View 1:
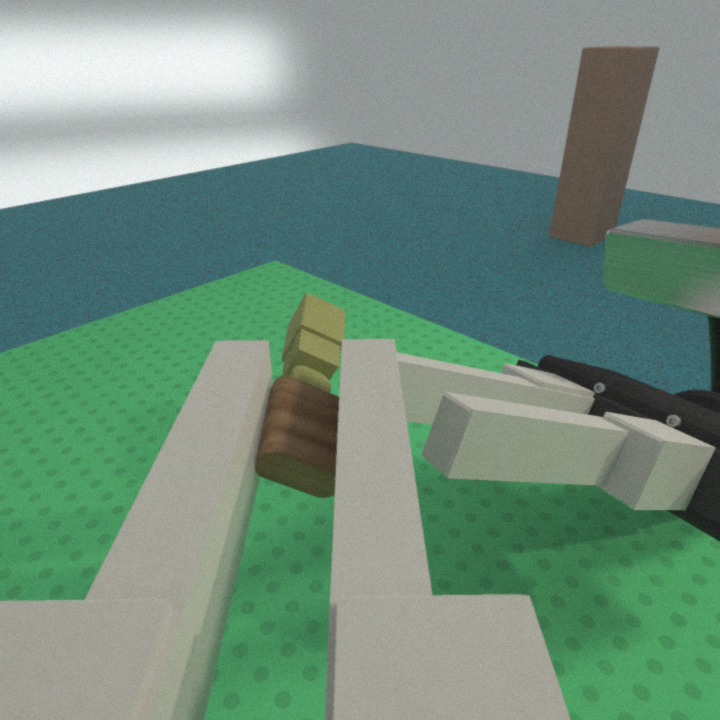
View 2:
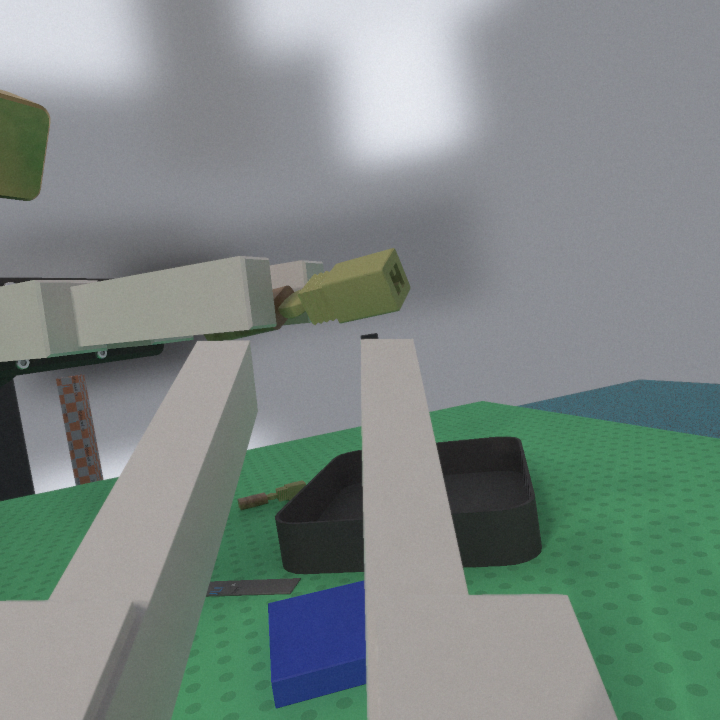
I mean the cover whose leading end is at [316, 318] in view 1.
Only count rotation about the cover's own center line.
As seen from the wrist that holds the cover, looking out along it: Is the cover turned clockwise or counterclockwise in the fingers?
clockwise
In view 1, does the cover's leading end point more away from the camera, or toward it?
away
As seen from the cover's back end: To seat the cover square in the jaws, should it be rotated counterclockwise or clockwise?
counterclockwise
